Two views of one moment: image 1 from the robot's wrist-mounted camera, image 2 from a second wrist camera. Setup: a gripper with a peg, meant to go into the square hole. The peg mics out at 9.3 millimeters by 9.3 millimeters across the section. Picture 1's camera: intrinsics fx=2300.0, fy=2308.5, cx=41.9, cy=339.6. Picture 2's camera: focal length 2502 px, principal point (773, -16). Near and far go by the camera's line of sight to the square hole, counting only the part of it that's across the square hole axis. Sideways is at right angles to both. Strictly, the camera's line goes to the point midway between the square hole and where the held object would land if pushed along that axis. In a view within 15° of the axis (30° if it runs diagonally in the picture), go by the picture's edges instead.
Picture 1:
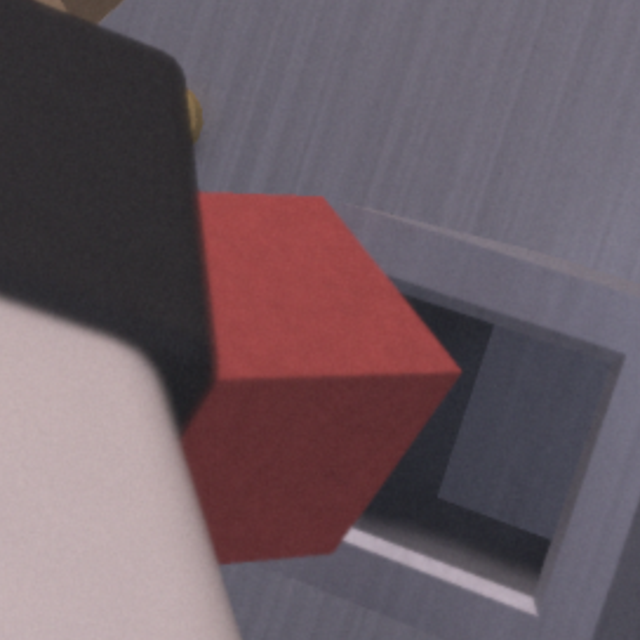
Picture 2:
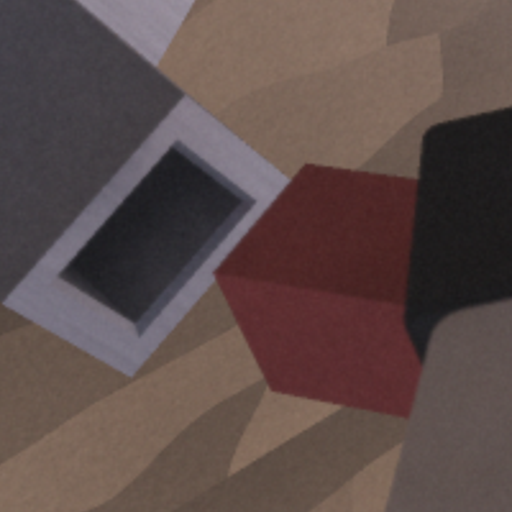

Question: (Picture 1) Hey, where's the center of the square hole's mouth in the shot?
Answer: (453, 440)

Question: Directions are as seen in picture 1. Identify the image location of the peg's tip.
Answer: (334, 374)

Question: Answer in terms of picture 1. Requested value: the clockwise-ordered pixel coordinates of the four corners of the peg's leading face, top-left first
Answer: (329, 196), (468, 371), (339, 553), (215, 377)

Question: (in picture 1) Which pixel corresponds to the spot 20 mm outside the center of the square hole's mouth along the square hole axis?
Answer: (277, 447)

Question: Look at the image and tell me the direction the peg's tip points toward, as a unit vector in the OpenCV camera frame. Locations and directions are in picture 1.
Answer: [0.79, -0.01, 0.61]

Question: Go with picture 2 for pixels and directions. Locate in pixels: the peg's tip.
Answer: (283, 276)

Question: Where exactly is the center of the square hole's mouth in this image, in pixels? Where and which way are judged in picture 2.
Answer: (157, 241)

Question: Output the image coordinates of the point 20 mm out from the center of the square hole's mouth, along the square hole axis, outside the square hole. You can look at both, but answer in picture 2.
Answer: (386, 446)

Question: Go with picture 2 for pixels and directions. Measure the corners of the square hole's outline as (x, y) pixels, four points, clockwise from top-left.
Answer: (175, 149), (247, 205), (140, 329), (60, 280)

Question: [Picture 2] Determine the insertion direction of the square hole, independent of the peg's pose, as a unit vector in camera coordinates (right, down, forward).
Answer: [-0.73, -0.51, 0.44]

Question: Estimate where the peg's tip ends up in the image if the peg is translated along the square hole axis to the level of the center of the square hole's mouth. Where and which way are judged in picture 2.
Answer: (205, 208)

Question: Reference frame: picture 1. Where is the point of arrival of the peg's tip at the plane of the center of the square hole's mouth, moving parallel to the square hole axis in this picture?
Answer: (392, 377)

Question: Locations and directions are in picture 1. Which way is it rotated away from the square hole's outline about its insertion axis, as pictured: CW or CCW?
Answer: CW

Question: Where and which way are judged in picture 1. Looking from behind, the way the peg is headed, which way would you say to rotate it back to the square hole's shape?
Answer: Counterclockwise.

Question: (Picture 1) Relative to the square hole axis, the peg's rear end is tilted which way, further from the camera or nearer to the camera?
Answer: Further

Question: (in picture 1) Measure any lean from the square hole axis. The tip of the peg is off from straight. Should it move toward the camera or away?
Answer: away

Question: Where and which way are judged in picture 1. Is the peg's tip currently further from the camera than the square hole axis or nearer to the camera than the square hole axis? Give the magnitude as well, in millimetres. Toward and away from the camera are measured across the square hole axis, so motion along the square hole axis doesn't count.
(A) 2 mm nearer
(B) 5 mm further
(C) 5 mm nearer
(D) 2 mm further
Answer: D

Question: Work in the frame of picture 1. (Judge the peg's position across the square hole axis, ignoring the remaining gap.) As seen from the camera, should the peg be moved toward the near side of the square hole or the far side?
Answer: near

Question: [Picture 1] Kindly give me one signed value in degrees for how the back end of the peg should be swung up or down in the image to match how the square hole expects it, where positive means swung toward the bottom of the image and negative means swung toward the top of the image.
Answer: -2°

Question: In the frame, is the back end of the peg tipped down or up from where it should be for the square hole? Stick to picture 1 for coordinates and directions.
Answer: down

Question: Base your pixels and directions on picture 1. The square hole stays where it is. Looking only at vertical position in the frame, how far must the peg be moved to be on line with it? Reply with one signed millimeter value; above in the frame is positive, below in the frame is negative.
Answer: -2 mm

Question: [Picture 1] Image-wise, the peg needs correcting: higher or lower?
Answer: Lower
